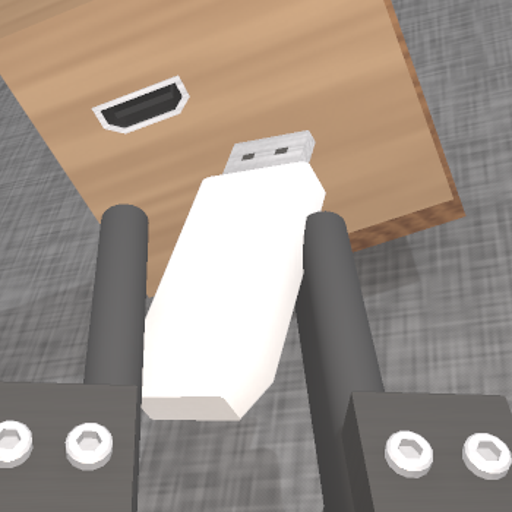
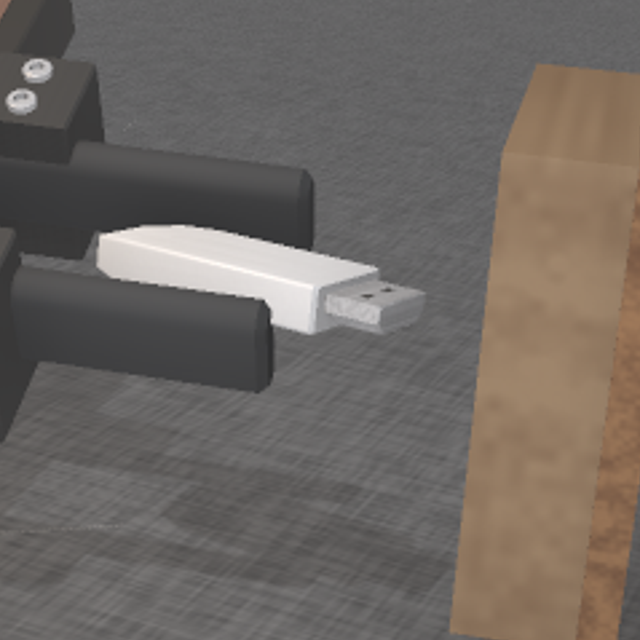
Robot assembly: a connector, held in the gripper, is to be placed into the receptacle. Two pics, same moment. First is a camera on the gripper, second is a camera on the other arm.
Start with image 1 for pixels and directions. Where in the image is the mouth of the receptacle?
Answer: (143, 107)
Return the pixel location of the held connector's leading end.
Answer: (276, 145)
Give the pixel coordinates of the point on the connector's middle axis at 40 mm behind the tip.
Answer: (206, 346)
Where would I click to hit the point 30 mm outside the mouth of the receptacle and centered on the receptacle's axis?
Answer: (137, 219)
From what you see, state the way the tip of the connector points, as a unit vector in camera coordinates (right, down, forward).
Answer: [0.30, -0.66, 0.69]
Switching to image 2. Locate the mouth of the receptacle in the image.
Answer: (511, 233)
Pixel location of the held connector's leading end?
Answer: (401, 314)
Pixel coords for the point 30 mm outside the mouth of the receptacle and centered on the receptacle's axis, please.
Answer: (317, 210)
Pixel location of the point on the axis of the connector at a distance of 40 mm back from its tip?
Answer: (174, 258)
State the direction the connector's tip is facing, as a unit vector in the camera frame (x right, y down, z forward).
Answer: [0.85, 0.21, -0.49]
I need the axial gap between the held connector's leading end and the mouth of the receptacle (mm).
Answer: 13.2 mm
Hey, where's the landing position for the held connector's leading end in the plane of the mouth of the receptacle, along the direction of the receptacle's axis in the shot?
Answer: (493, 326)
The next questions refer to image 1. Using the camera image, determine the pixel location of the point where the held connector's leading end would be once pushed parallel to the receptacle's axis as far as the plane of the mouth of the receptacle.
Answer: (269, 101)
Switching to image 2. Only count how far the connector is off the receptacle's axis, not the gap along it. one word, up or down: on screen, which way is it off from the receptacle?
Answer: down
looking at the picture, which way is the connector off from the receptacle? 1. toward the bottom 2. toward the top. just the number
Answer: 1
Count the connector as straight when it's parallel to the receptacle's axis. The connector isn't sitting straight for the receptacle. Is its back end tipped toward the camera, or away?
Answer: Away
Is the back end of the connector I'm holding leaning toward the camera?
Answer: No.
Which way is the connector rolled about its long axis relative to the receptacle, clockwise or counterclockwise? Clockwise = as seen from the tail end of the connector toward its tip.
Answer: Counterclockwise
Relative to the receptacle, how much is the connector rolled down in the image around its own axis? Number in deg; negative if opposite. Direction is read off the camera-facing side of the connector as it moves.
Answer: -4.7
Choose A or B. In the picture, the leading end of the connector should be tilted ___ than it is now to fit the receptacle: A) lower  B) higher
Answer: B
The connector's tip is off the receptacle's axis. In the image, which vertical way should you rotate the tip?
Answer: Up
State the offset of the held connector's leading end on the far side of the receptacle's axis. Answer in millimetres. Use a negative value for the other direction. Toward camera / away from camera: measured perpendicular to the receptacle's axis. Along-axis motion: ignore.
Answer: -17.9
